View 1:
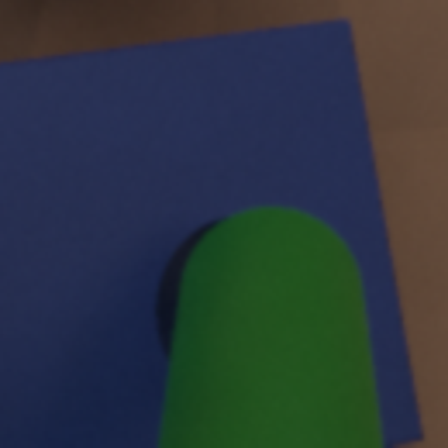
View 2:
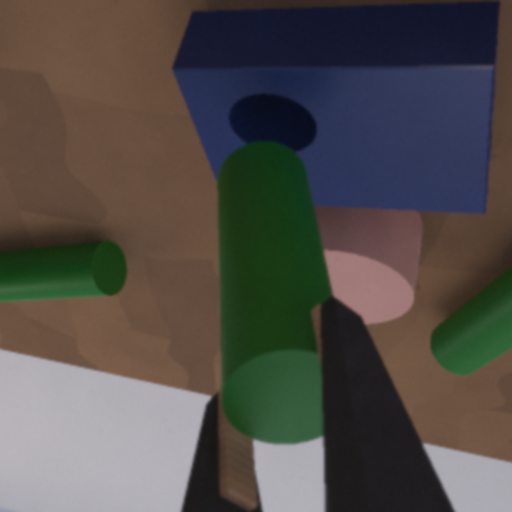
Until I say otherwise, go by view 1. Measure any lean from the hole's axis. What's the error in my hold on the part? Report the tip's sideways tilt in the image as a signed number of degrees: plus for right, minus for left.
15°
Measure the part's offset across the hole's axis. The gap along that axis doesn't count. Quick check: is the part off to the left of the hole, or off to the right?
It's off to the left.
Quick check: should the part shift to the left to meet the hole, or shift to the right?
It should shift to the right.
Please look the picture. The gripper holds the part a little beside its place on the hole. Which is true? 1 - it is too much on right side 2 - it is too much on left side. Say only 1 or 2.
2
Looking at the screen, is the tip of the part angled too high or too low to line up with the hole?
Too high
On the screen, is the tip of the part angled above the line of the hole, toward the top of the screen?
Yes
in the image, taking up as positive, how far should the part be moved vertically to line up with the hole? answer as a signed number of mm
-0.8 mm
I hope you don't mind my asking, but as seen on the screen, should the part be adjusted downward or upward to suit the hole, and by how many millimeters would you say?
Downward, 0.8 mm
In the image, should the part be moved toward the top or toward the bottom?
Bottom
